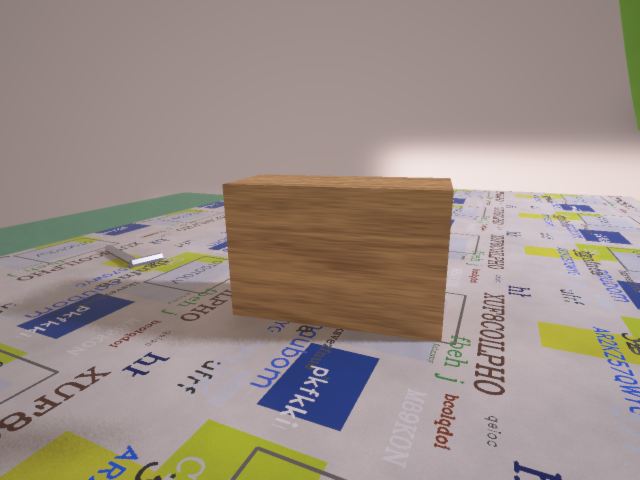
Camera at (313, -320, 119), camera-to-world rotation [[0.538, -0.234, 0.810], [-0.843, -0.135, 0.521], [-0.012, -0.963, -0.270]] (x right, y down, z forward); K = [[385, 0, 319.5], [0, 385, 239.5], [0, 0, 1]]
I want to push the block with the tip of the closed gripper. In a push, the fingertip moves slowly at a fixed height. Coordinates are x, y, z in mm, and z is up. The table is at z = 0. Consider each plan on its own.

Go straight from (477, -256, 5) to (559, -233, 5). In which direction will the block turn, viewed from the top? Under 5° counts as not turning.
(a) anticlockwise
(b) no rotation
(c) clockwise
a

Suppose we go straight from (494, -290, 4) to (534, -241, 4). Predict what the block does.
It slides, and turns counterclockwise by about 20° (seen from above).

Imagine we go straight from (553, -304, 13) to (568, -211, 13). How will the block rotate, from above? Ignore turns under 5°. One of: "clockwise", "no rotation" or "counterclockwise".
counterclockwise

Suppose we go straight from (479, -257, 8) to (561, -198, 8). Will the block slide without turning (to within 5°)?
No.
